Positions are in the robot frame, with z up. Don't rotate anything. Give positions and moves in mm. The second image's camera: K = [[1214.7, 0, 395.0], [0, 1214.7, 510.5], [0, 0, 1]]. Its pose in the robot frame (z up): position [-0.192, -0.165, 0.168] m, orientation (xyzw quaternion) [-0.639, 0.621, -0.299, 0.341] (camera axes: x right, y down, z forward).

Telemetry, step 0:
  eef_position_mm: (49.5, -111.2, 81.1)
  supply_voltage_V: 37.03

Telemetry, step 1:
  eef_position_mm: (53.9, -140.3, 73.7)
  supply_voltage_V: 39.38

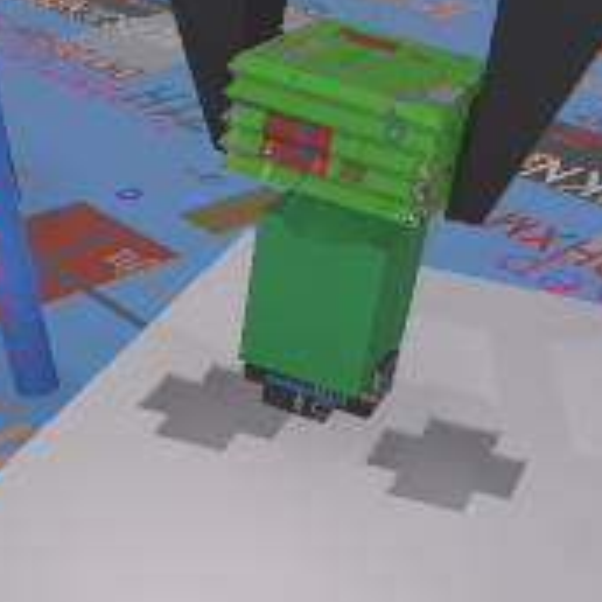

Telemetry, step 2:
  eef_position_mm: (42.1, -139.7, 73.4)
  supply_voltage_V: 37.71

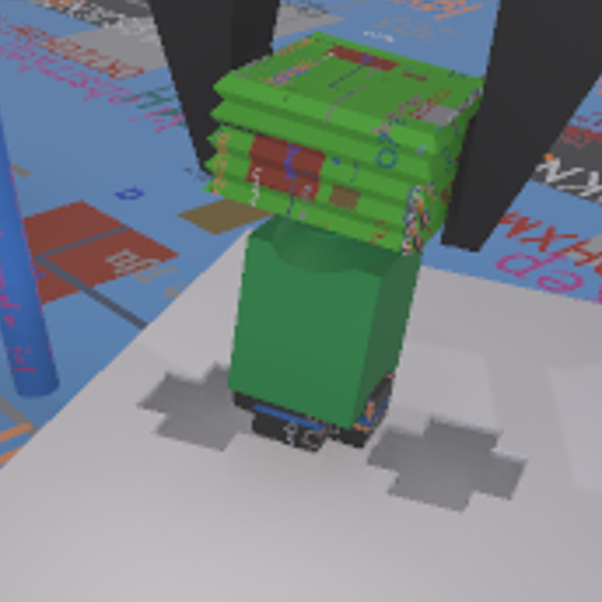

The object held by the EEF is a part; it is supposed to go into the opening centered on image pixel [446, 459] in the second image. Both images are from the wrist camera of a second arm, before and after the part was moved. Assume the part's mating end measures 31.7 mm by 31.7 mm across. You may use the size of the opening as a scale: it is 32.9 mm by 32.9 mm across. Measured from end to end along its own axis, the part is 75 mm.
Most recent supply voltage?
37.71 V
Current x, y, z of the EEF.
(42.1, -139.7, 73.4)
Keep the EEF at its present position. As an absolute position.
(42.1, -139.7, 73.4)
